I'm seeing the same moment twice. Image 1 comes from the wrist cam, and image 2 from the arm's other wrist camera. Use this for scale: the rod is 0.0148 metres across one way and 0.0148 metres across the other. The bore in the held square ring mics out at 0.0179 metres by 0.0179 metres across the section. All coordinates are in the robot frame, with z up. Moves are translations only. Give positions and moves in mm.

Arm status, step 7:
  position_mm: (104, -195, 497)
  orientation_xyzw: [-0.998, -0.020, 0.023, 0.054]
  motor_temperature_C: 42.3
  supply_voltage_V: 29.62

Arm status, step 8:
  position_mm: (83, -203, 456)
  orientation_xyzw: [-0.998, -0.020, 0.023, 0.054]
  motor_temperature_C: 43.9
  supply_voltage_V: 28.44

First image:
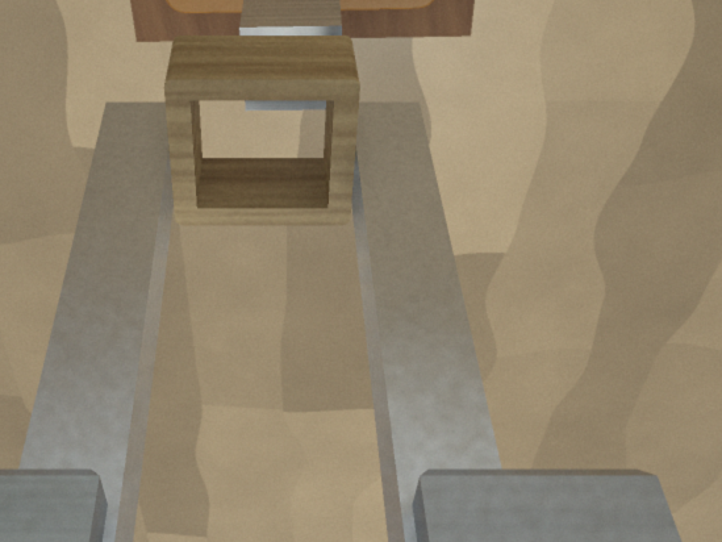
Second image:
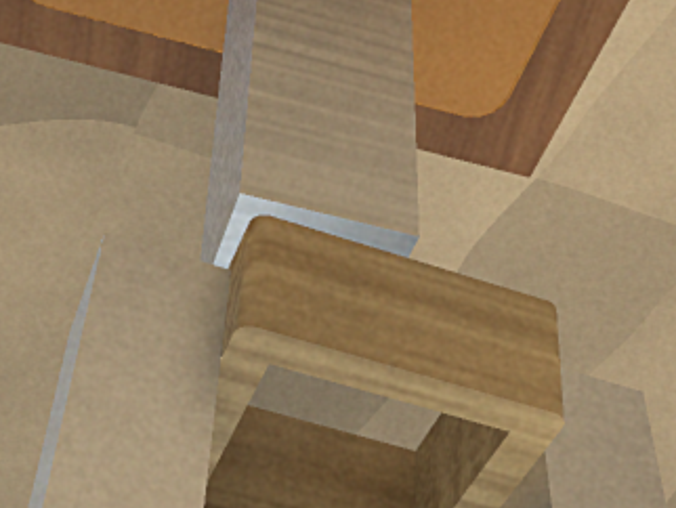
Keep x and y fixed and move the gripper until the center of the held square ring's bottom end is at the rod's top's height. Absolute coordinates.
(83, -203, 448)

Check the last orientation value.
[-0.998, -0.020, 0.023, 0.054]

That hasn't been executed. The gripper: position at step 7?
(104, -195, 497)
